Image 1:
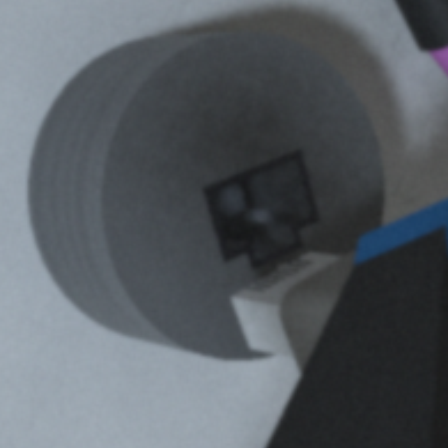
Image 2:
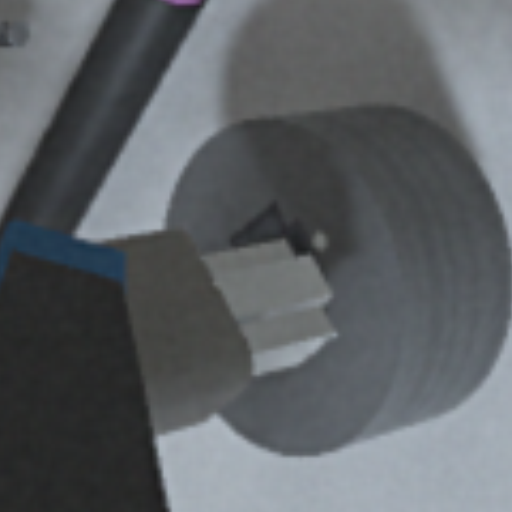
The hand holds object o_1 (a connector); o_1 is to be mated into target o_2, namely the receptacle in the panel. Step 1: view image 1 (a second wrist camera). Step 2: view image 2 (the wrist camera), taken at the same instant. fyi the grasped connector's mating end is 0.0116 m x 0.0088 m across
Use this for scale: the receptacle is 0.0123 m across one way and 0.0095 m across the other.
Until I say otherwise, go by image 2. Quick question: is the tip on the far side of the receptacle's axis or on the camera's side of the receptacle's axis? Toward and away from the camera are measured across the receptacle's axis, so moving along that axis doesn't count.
Camera's side

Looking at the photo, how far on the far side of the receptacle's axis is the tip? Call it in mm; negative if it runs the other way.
-10.3
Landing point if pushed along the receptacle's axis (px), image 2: (347, 288)

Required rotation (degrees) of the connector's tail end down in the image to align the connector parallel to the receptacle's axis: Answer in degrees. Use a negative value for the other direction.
0.0
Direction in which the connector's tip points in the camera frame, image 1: [-0.63, -0.07, 0.78]
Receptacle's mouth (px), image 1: (262, 204)
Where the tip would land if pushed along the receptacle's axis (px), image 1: (241, 292)
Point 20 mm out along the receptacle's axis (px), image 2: (144, 304)
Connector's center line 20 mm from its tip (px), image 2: (153, 333)
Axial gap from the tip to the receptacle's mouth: 8.2 mm
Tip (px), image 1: (279, 299)
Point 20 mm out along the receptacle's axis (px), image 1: (359, 214)
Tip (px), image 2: (294, 301)
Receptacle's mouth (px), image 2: (277, 275)
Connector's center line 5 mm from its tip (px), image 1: (303, 303)

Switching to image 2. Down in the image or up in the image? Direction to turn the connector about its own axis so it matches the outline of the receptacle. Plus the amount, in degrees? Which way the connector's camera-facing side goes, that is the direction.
Down, 4.9 degrees

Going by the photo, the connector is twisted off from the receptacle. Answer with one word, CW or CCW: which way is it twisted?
CCW
